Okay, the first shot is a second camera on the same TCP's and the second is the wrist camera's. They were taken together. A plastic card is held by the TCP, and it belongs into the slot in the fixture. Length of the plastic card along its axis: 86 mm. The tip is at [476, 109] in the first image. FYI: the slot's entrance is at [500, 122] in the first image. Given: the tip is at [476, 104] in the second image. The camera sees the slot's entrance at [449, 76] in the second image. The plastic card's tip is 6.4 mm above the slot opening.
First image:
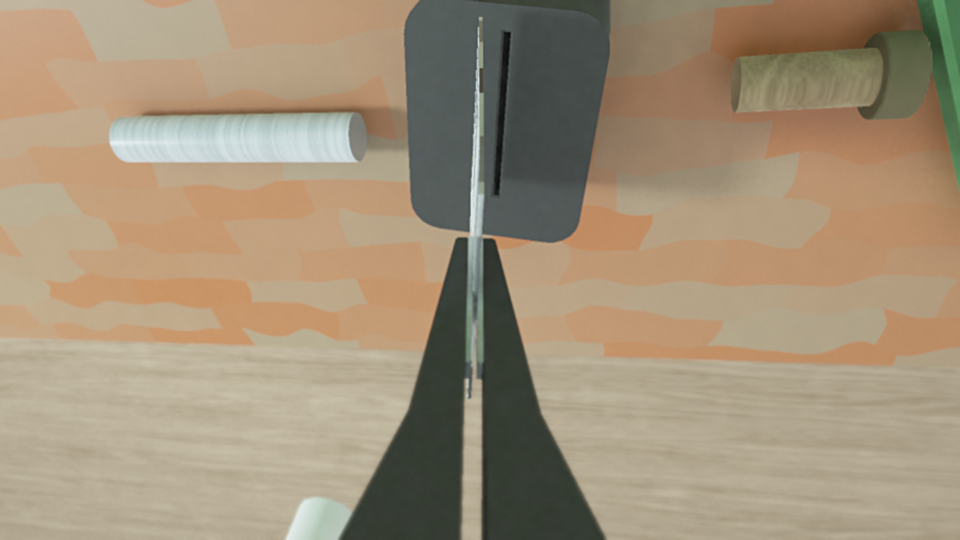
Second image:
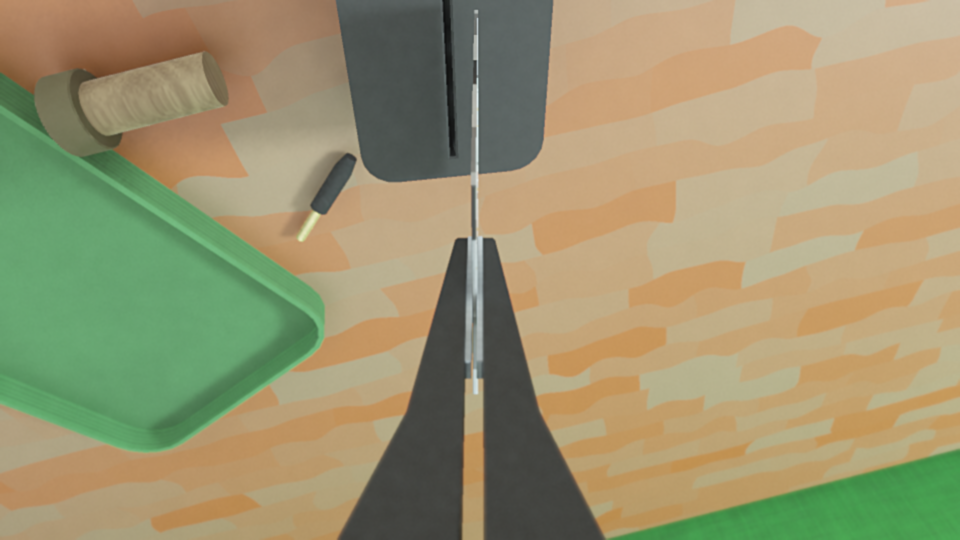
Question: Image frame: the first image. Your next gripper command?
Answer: Swing the plastic card's rear end 10° to the left, pivoting on its tip. Move the plastic card 8 mm to the right and 4 mm away from the viewer. Then push it straight in.
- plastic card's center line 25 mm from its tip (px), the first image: [475, 151]
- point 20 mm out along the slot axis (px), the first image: [491, 153]
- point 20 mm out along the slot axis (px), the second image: [459, 106]
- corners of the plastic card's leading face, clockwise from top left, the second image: [474, 15], [477, 15], [478, 177], [475, 177]
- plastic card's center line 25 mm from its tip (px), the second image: [476, 145]
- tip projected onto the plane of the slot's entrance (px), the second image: [473, 94]
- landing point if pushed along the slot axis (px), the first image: [479, 100]
